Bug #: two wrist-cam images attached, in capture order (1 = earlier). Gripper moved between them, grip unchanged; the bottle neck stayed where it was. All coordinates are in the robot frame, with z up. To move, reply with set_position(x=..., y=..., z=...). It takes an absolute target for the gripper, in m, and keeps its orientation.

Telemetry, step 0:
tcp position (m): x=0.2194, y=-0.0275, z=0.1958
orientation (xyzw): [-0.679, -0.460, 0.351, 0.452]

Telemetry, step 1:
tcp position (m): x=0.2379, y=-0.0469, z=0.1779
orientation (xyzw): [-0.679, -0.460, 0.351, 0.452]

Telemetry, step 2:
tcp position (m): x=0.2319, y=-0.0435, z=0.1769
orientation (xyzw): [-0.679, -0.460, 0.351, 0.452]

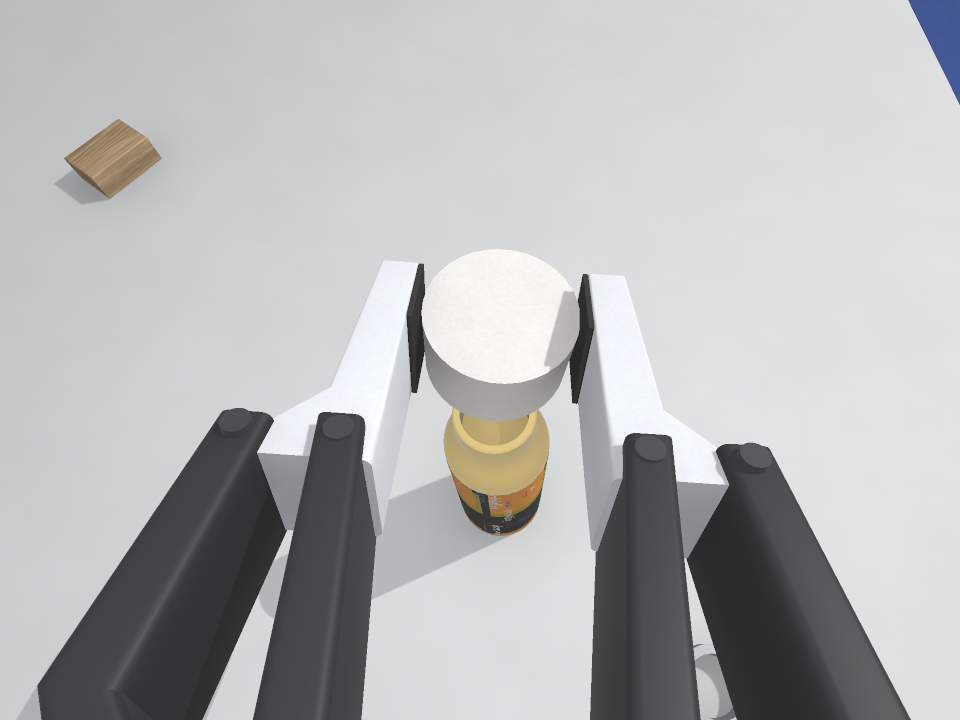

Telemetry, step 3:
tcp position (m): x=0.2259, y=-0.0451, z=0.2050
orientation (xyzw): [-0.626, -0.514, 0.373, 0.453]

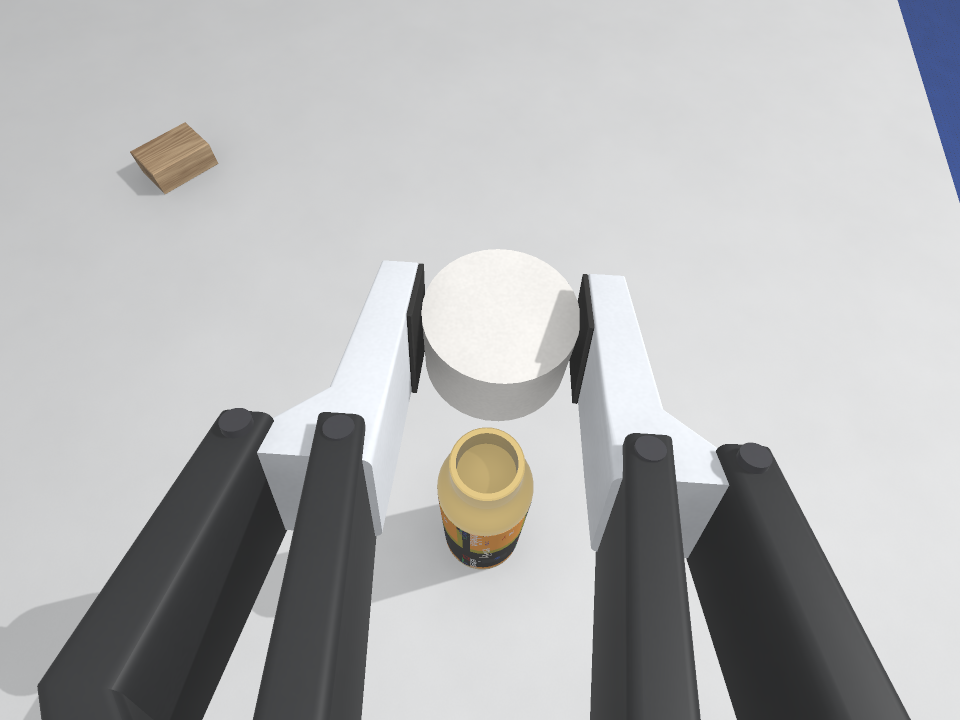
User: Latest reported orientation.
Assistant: [-0.626, -0.514, 0.373, 0.453]
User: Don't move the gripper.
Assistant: set_position(x=0.2259, y=-0.0451, z=0.2050)
